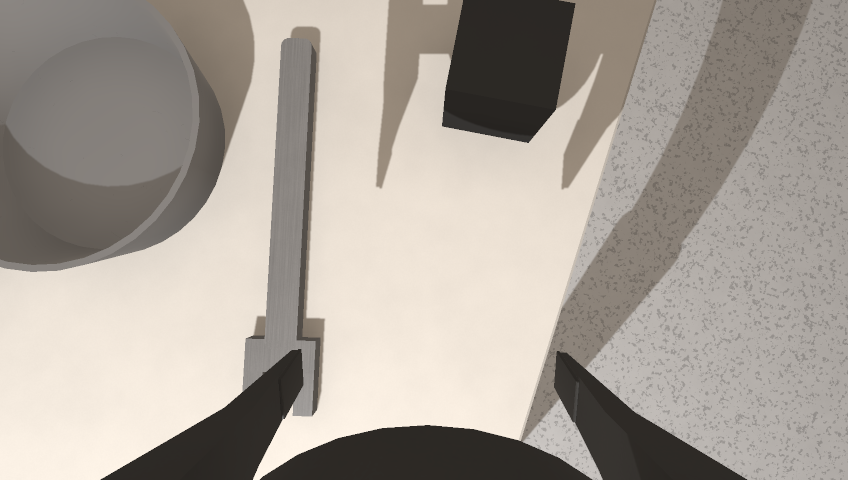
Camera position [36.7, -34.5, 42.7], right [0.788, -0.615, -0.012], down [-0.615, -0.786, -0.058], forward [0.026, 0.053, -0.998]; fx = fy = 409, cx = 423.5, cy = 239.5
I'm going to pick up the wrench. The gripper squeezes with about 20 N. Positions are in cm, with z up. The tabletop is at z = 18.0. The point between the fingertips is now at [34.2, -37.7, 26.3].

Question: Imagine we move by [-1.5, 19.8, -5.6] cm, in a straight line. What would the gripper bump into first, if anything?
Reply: Nothing
